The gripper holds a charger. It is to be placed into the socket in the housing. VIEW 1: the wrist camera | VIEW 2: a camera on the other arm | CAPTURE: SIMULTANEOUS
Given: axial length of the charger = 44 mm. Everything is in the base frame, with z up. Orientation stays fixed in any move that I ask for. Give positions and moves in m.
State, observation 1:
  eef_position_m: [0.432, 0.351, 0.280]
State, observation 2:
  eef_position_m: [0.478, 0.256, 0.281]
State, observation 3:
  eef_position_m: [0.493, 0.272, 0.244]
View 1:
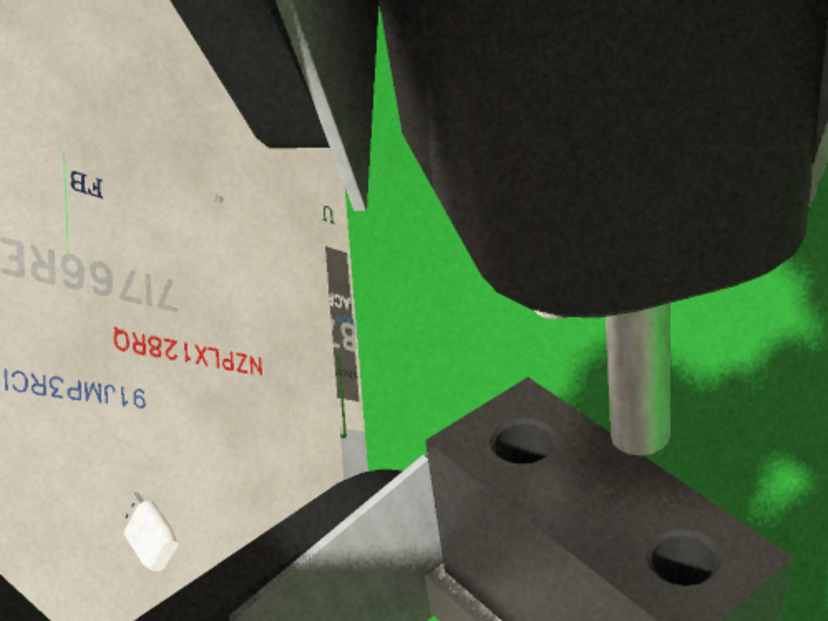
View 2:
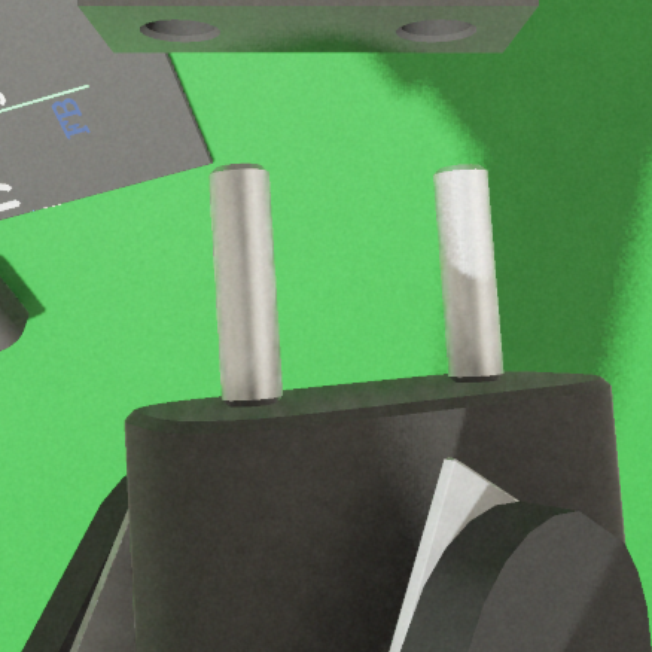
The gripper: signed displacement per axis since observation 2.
[0.015, 0.016, -0.037]
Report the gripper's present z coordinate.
0.244 m
